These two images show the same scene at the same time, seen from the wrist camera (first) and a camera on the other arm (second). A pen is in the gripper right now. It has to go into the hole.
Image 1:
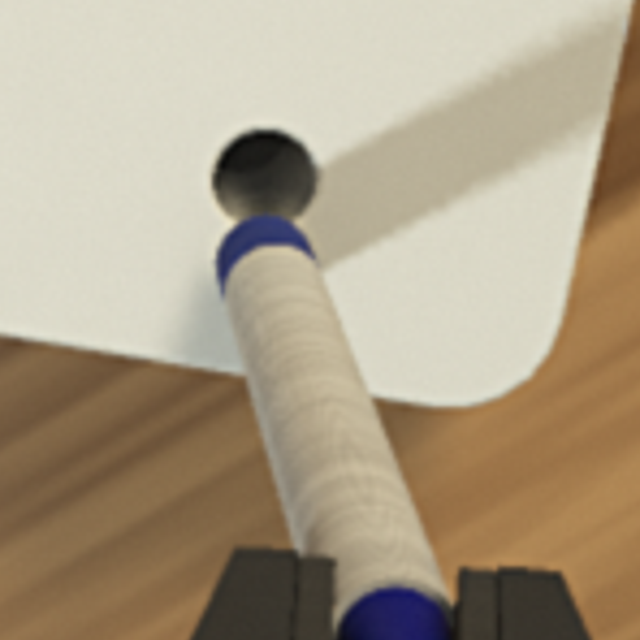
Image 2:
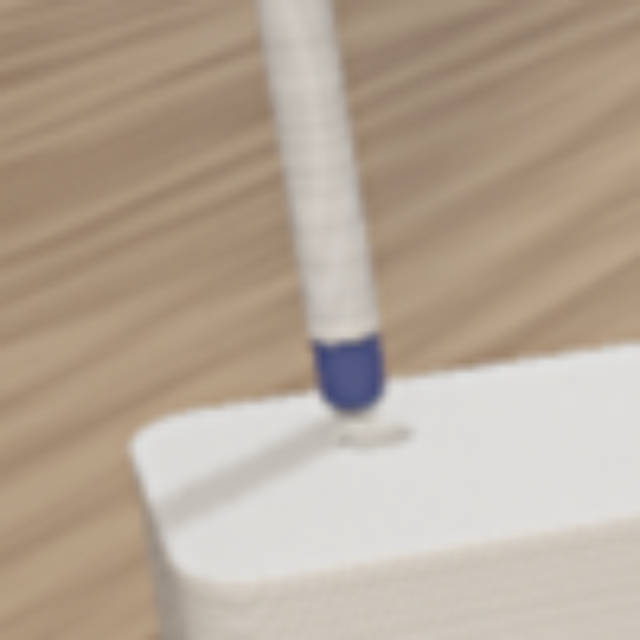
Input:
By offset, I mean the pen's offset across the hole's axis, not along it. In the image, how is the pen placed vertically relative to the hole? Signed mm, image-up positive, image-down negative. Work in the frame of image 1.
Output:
-5.7 mm
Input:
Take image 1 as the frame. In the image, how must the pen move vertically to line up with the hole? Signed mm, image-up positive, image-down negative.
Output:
+5.7 mm
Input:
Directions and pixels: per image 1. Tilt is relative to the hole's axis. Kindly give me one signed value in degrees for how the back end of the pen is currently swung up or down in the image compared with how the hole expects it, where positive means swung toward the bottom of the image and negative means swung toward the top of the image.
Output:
+4°
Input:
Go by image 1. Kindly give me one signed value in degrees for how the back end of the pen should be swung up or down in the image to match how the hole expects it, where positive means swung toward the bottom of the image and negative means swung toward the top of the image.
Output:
-4°
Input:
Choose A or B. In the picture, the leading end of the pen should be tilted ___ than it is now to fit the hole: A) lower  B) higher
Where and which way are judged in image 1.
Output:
A
